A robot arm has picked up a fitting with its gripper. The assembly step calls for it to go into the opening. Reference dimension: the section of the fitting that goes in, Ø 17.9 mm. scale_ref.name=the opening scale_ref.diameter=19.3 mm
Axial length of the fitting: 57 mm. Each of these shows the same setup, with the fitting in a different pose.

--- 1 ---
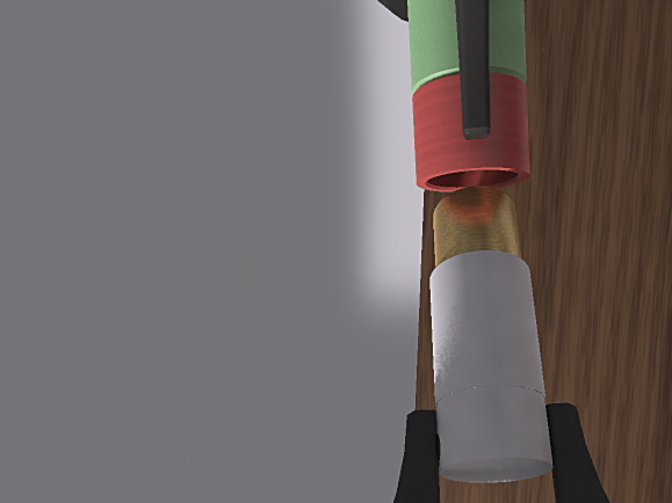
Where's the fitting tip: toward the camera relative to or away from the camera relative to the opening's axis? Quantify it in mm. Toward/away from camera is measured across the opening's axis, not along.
away, 2 mm
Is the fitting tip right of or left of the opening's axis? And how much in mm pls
0 mm
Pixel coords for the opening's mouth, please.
(472, 180)
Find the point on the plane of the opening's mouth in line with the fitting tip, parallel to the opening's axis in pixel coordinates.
(472, 182)
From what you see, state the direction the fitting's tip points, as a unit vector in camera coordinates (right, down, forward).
[-0.02, -0.91, 0.42]

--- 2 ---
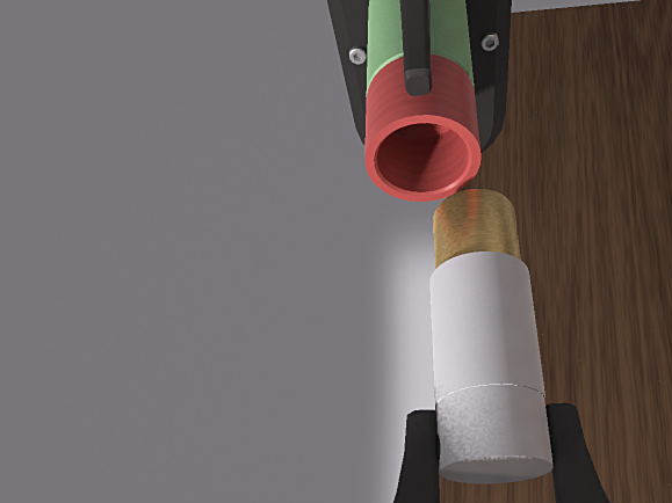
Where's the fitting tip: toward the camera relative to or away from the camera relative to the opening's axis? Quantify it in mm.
away, 12 mm
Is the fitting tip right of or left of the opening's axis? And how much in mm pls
right, 10 mm
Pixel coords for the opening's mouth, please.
(422, 162)
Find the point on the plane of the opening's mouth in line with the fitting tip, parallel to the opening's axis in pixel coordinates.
(472, 196)
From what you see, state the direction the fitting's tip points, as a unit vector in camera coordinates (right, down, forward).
[-0.02, -0.90, 0.44]

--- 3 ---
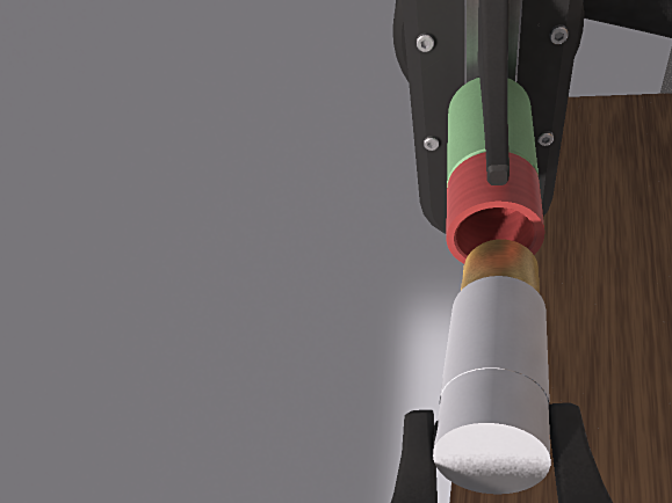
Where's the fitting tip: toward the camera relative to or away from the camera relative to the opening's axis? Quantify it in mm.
away, 2 mm
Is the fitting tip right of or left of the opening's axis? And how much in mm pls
right, 1 mm
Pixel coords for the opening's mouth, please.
(494, 238)
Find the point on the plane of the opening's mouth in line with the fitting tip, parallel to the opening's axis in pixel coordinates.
(499, 242)
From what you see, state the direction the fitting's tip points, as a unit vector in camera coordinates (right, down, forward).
[0.14, -0.68, 0.72]

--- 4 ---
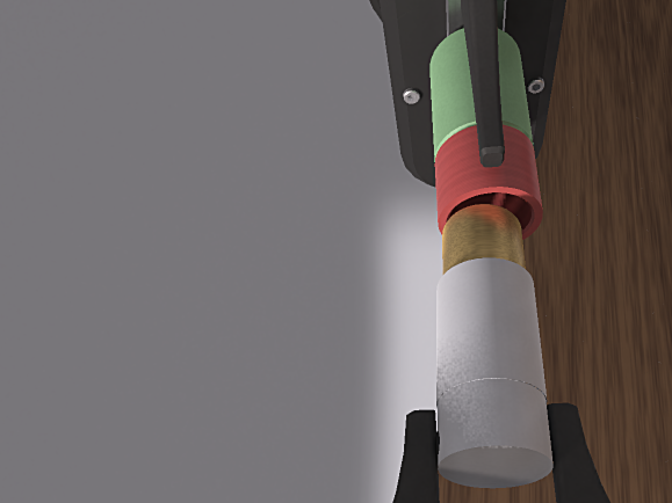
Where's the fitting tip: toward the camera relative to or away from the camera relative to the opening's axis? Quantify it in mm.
toward, 1 mm
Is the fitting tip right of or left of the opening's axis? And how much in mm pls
left, 2 mm
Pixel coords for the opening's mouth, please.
(489, 221)
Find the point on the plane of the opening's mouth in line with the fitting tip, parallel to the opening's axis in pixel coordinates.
(480, 219)
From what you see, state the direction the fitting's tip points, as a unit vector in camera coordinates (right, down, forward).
[0.03, -0.84, 0.54]

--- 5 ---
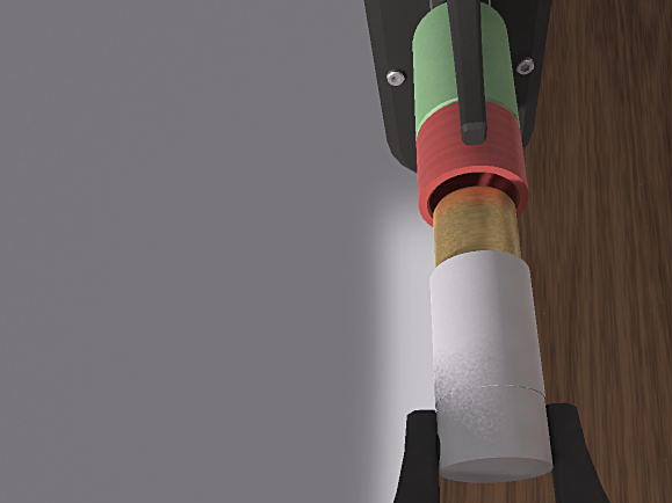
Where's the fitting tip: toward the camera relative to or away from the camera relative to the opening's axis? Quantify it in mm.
0 mm
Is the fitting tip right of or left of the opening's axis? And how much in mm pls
0 mm
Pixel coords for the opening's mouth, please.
(473, 203)
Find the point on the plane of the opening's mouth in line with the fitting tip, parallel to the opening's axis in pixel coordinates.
(473, 203)
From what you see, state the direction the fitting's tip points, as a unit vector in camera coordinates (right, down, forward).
[-0.02, -0.91, 0.42]

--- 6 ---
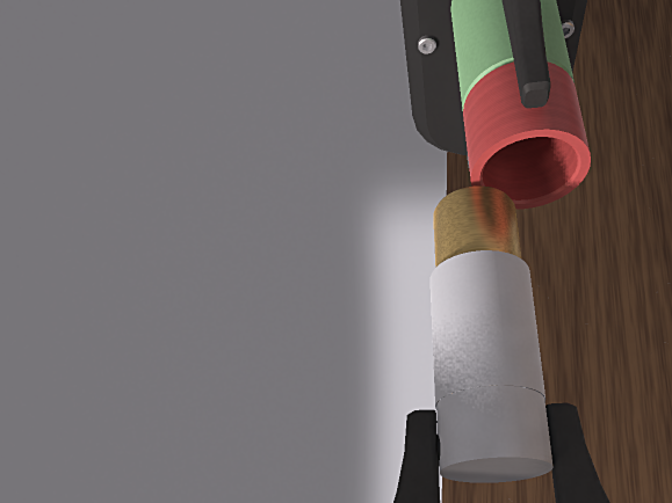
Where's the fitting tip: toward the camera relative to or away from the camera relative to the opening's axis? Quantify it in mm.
away, 8 mm
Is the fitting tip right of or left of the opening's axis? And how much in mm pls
left, 13 mm
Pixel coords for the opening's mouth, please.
(529, 172)
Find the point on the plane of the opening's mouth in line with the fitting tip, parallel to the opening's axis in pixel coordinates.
(473, 206)
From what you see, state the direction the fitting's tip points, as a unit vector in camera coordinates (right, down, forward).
[-0.02, -0.91, 0.42]

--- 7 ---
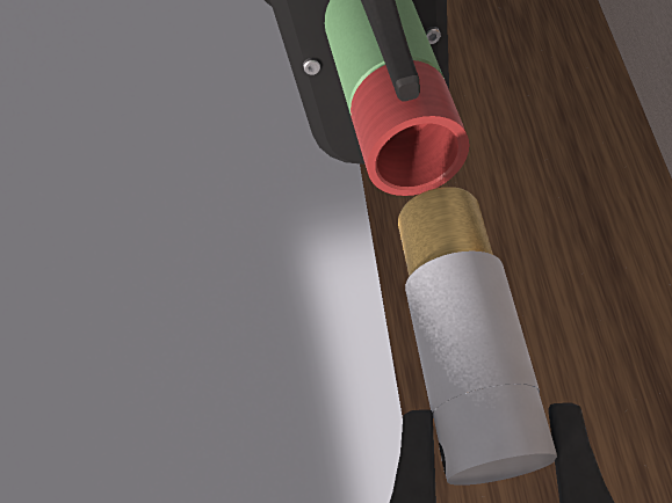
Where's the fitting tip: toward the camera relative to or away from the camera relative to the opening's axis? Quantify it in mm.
0 mm
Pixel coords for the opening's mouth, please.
(418, 158)
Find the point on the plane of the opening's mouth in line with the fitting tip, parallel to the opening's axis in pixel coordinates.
(418, 158)
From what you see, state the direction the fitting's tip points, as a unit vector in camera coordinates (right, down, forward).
[-0.18, -0.90, 0.40]

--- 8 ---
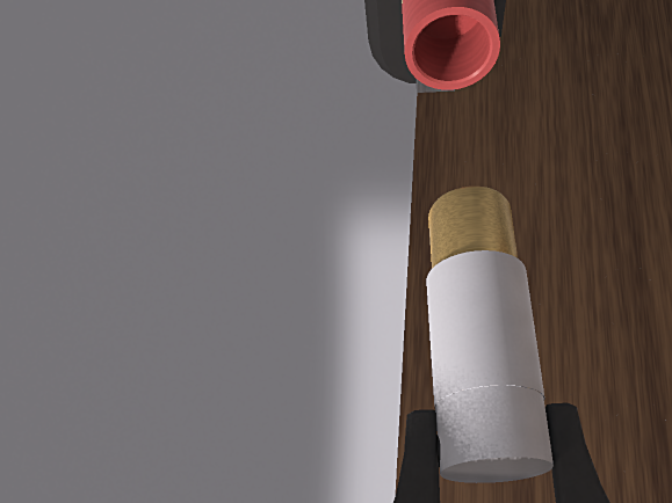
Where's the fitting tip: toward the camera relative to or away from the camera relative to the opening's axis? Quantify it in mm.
0 mm
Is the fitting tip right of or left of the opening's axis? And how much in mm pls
0 mm
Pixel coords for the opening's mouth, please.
(452, 51)
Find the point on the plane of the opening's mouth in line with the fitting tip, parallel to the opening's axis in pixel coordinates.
(452, 51)
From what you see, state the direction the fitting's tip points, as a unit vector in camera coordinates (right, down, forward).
[-0.04, -0.91, 0.42]
